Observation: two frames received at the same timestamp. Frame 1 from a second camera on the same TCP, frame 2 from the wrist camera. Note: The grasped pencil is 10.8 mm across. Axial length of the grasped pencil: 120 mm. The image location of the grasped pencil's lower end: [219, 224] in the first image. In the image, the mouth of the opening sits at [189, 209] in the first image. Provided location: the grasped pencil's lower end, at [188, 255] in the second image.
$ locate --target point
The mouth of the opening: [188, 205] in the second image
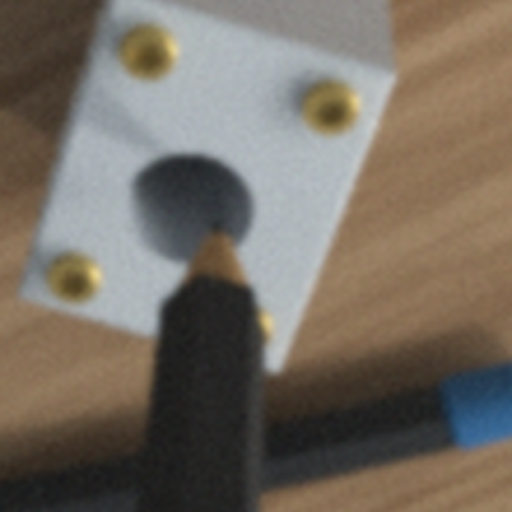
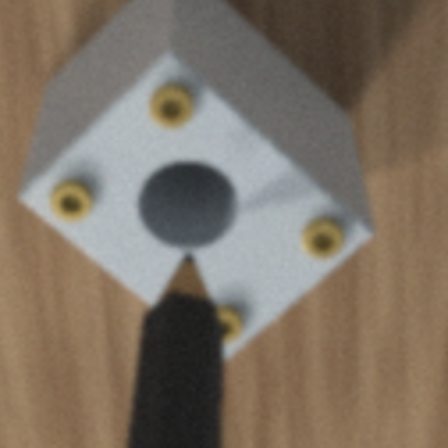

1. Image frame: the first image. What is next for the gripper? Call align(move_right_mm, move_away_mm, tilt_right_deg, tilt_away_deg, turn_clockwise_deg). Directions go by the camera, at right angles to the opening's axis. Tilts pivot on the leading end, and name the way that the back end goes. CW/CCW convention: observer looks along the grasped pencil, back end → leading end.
align(-3.4, 2.3, -1, -2, 0)
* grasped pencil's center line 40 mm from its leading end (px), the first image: [202, 460]
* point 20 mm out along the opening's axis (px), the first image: [177, 305]
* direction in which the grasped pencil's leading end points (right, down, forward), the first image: [0.00, -0.32, 0.95]
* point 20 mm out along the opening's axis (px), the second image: [187, 281]
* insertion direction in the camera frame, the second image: [-0.01, -0.33, 0.94]
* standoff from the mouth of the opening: 6.7 mm
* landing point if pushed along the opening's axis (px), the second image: [189, 230]
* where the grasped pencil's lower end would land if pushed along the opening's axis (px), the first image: [222, 194]
